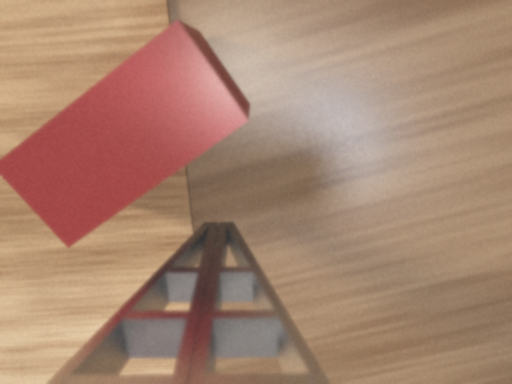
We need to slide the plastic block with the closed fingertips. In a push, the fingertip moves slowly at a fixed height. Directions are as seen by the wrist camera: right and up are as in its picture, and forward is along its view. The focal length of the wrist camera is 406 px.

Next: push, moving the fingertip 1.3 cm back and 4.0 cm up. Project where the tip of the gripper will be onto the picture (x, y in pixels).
(212, 66)

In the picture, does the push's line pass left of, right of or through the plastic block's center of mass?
Right of it

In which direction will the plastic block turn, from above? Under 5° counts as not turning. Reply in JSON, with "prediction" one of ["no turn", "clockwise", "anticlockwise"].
{"prediction": "anticlockwise"}

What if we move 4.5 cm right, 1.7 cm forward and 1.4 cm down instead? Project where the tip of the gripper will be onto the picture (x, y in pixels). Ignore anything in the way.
(367, 270)

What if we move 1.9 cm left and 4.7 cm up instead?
(148, 57)

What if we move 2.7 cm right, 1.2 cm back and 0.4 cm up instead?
(329, 219)

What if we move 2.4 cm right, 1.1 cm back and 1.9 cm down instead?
(315, 316)
